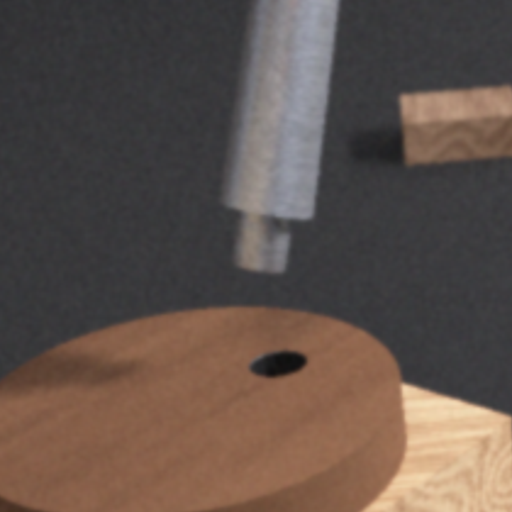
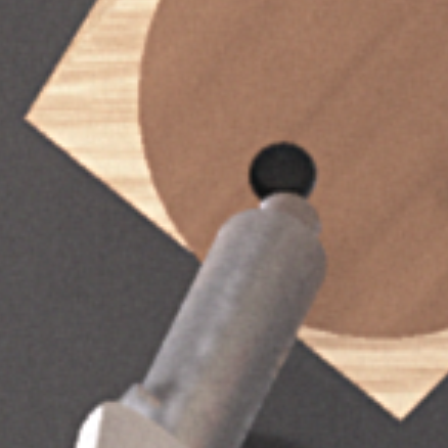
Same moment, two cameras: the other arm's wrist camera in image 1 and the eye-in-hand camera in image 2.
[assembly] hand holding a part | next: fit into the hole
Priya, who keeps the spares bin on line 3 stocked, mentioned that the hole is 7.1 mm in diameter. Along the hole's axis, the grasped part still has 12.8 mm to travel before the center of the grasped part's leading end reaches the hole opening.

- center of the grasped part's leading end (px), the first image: (257, 267)
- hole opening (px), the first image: (278, 363)
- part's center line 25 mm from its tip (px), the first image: (286, 58)
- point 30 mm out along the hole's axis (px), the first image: (242, 132)
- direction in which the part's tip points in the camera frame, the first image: [-0.18, 0.95, 0.26]
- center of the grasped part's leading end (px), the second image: (289, 220)
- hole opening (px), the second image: (282, 175)
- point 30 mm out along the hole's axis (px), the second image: (280, 265)
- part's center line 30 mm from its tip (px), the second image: (200, 398)
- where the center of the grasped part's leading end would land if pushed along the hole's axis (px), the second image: (290, 184)
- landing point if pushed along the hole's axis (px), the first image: (272, 360)
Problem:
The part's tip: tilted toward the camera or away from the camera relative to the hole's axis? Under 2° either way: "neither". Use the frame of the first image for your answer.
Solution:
toward
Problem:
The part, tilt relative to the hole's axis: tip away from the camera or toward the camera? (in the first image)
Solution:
toward
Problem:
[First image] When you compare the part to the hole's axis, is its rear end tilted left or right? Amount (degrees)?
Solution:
right, 17°
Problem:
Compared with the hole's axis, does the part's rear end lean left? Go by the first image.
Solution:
no
